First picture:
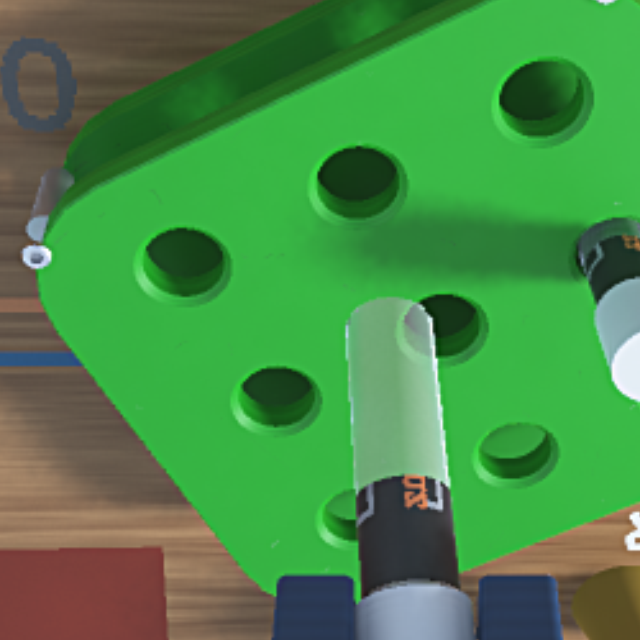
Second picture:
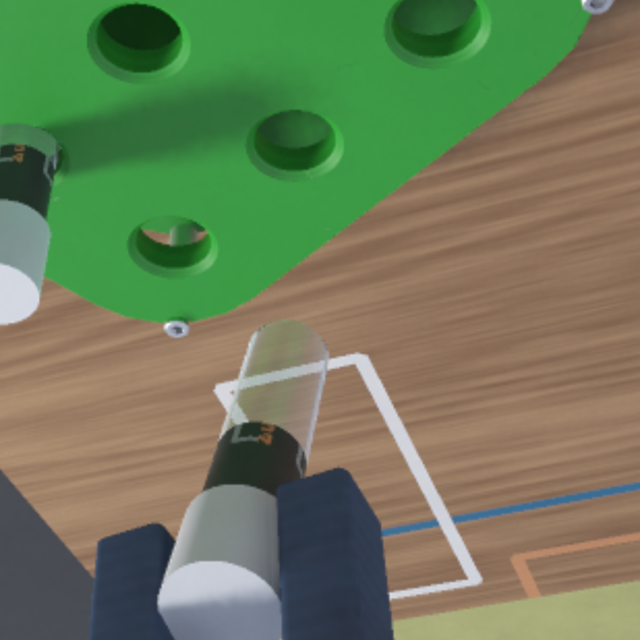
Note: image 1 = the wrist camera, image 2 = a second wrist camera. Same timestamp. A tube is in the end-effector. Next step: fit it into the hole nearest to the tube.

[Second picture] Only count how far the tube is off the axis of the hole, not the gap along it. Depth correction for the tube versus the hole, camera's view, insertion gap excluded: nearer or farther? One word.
nearer
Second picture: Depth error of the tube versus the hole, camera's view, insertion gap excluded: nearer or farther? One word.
farther
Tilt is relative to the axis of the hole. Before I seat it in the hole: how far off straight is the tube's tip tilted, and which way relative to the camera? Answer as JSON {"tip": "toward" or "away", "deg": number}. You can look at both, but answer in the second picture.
{"tip": "away", "deg": 19.0}
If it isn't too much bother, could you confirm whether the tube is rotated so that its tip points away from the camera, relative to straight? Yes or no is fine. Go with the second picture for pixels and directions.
Yes
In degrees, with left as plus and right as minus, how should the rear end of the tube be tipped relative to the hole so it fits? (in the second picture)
-8.1°
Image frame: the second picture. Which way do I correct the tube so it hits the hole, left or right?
right
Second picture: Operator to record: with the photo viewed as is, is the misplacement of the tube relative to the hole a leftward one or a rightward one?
Leftward
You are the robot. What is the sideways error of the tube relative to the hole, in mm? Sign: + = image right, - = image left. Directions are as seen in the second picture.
-1 mm
